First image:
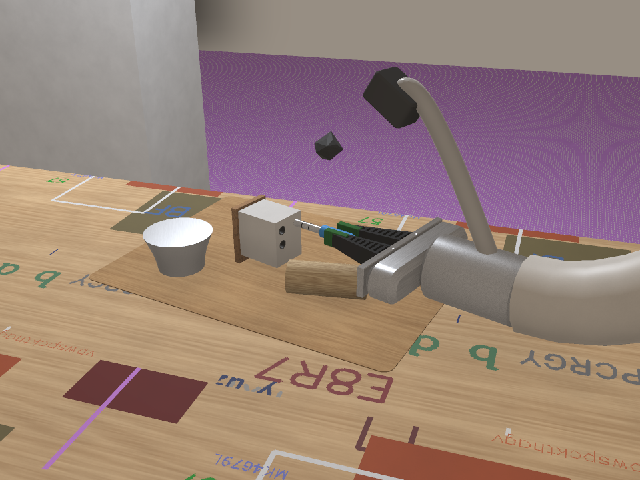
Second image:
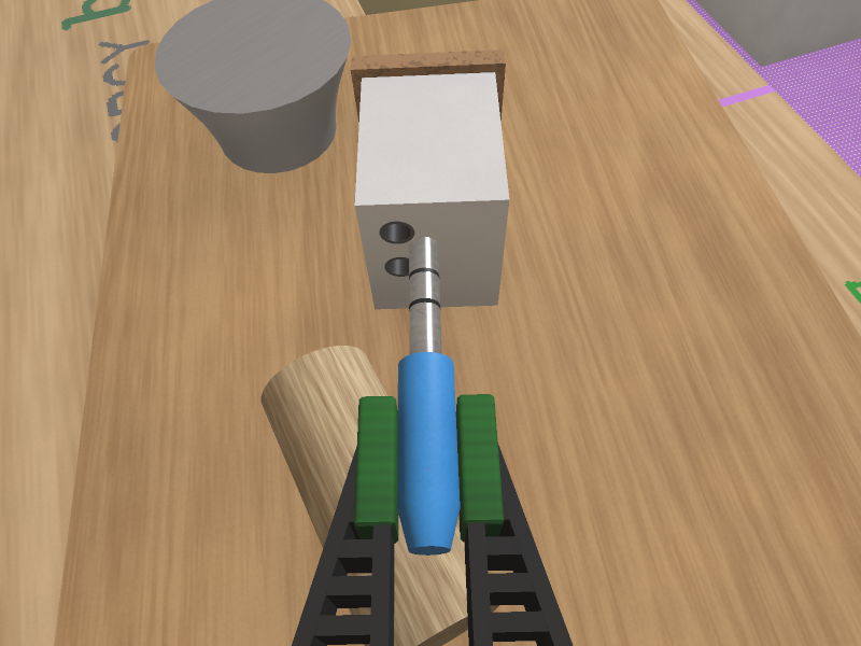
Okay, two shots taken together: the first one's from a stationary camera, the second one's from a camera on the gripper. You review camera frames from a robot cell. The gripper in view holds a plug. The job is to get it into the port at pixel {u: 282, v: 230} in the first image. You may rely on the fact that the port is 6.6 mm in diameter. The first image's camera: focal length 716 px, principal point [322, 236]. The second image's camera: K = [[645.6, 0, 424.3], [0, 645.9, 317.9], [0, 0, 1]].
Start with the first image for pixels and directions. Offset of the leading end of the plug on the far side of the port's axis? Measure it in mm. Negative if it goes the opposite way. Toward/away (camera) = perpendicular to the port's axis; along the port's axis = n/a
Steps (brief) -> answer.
The first image: tip at [295, 222], port at [282, 230]
The second image: tip at [423, 242], port at [397, 232]
Let g be the gap along the axis, d the offset away from the first image's camera, and s the offset downward in the first image
s ≈ -10.3 mm
In the first image it looks 8.5 mm out along the axis: 0.8 g + 0.6 d + 0.01 s = 8.5
In the second image it looks 5.8 mm across the axis (right is positive): 0.89 d - 0.45 s = 5.8
Solving: g = 9.8 mm, d = 1.3 mm
So: +1.3
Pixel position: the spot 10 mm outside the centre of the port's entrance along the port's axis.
[291, 233]
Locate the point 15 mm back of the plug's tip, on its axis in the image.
[308, 226]
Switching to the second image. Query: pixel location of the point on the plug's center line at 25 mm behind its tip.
[425, 342]
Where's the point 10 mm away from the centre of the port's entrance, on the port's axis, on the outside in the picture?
[396, 267]
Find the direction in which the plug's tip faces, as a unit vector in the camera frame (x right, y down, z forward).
[-0.02, -0.85, 0.52]
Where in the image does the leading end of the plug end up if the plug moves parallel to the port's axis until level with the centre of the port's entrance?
[422, 208]
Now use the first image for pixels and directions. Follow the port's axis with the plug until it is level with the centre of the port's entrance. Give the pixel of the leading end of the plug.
[286, 219]
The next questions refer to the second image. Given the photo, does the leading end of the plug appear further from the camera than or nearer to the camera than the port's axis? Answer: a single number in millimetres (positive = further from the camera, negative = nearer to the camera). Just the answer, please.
-8.5
